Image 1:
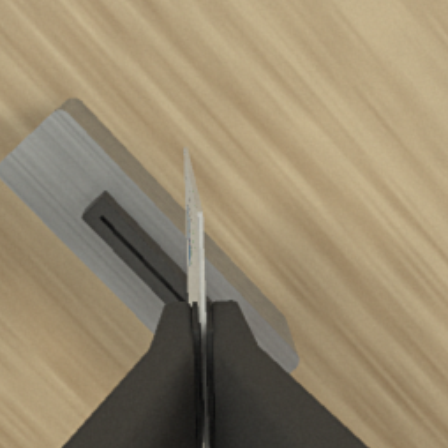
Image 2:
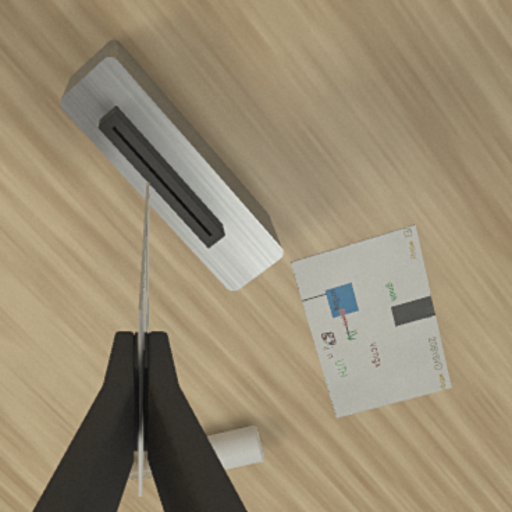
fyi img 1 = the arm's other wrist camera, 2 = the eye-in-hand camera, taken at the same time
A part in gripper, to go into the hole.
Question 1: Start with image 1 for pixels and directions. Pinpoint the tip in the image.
(189, 258)
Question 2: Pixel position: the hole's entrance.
(169, 287)
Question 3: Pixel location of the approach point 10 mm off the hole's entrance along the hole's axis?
(168, 297)
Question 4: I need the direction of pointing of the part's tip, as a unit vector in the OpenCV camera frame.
[-0.07, -0.25, 0.97]
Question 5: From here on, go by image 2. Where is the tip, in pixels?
(147, 258)
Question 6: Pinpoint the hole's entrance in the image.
(163, 183)
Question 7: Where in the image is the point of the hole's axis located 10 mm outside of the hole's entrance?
(164, 192)
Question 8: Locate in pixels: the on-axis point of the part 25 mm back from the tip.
(146, 292)
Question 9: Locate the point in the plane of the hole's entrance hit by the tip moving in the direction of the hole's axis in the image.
(147, 224)
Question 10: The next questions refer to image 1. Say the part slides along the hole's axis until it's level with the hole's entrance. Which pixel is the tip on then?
(187, 230)
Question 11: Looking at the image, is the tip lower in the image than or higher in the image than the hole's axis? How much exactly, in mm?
16.1 mm higher
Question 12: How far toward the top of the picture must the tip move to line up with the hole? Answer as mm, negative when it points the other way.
-16.1
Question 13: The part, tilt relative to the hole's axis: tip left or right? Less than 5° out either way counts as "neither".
neither
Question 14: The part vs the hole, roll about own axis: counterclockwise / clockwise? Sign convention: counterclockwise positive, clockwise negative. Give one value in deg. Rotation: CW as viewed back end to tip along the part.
-41
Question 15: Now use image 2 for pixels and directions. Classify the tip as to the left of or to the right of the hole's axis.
left
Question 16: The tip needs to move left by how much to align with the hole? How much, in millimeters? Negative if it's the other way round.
-6.2
